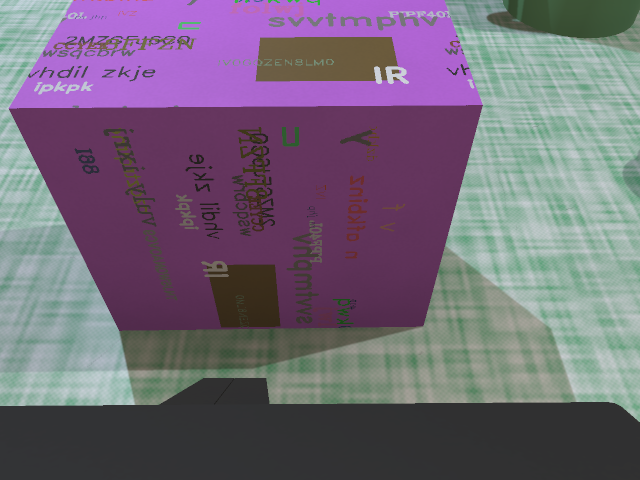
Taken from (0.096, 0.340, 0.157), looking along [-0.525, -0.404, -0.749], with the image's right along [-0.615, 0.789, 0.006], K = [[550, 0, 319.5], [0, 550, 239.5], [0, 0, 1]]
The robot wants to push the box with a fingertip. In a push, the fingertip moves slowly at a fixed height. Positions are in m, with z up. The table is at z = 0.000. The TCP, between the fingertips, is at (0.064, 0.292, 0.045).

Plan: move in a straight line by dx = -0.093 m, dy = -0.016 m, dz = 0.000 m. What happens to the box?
It slides, and turns counterclockwise by about 30° (seen from above).
